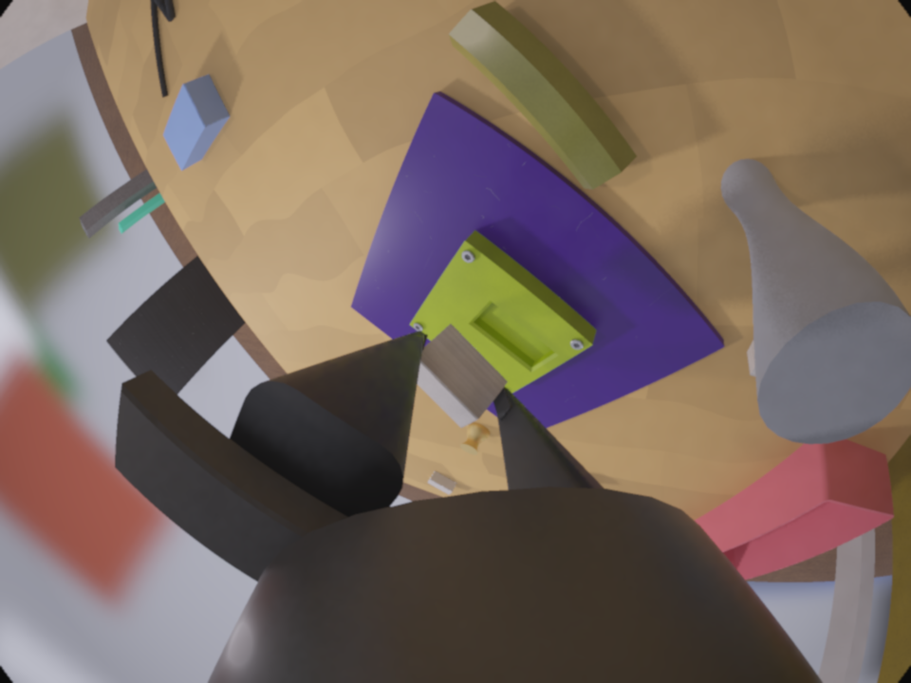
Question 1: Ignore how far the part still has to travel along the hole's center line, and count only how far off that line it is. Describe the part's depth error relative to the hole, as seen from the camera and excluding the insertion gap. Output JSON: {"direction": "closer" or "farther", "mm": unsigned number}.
{"direction": "closer", "mm": 8.7}

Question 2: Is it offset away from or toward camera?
Toward

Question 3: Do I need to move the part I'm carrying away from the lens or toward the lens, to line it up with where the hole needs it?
I need to move it away from the lens.

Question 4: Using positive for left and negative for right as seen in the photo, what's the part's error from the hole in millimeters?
+12.6 mm

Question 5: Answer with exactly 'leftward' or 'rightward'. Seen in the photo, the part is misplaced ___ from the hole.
leftward

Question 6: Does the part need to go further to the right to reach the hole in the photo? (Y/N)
Y

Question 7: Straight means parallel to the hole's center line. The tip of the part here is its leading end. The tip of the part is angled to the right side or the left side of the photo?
It is angled to the right side.

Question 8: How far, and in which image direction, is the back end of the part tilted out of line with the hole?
9° to the left

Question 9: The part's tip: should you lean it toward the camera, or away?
toward
